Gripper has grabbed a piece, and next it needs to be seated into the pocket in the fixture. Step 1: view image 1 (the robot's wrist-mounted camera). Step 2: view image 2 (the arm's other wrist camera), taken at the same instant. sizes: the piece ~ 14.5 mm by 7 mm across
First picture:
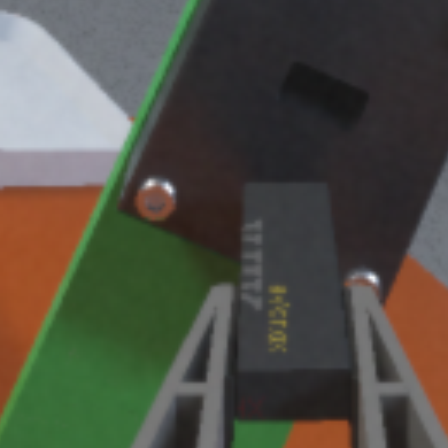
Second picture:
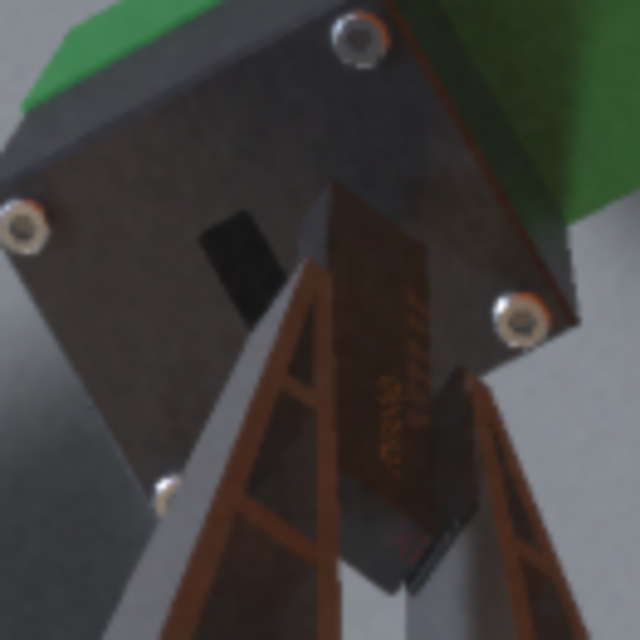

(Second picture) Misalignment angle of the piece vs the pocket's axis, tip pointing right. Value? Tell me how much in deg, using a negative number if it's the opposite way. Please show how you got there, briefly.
Tip at (364,236)
30 mm back along its center line: (356,398)
If it were straight, that would be at (345,407)
The difference has a component of 9.2 px right
At about 10.01 px/mm, that's 9.2 / 10.01 = 0.9 mm
Its tail end leans asin(0.9 / 30) = 2° that way, so its tip points left
Final answer: -2
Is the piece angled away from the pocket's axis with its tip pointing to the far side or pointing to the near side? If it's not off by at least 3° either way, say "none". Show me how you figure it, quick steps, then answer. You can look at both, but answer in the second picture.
Tip at (364,236)
30 mm back along its center line: (356,398)
If it were straight, that would be at (345,407)
The difference has a component of 10.8 px to the near side
At about 9.77 px/mm, that's 10.8 / 9.77 = 1.1 mm
Its tail end leans asin(1.1 / 30) = 2° that way, so its tip points to the far side
Final answer: none
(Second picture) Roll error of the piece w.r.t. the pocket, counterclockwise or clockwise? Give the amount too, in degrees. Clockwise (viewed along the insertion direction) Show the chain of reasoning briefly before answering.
Across its tip, its midline runs from (316,200) to (413,271)
Matched to the pocket, that would run from (334,183) to (394,288)
So it's rolled about 24° counterclockwise
Final answer: Counterclockwise, 24°
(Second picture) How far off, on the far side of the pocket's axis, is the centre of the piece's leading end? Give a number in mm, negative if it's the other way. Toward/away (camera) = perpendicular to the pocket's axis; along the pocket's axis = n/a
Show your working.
The second picture: tip at (364,236), pocket at (251,274)
The first picture: tip at (285,202), pocket at (323,96)
Let g be the gap along the axis, d the offset away from the second picture's camera, and s the offset to the right in the second picture
s ≈ 13.0 mm
In the second picture it looks -7.1 mm out along the axis: 0.53 g + 0.84 d - 0.05 s = -7.1
In the first picture it looks 15.1 mm out along the axis: 0.35 g - 0.91 d + 0.22 s = 15.1
Solving: g = 5.7 mm, d = -11.3 mm
Final answer: -11.3
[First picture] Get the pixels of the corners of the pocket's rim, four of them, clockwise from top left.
(293,59), (371,93), (353,134), (275,99)
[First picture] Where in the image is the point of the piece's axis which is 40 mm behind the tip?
(292,360)
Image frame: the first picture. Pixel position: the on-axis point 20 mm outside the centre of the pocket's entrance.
(332,143)
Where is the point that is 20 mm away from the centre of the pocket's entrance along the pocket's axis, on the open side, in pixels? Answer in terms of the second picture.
(225,381)
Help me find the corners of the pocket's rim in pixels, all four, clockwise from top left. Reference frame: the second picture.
(194,236), (247,207), (308,313), (255,341)
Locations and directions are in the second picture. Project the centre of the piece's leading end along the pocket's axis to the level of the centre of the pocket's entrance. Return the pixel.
(367,210)
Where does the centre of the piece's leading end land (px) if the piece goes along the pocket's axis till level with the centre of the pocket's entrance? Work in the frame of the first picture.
(284,187)
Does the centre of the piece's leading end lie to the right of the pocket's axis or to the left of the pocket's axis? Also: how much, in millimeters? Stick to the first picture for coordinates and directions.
Left, 9.0 mm
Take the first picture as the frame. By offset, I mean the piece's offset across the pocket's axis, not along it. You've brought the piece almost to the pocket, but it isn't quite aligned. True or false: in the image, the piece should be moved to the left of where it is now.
False
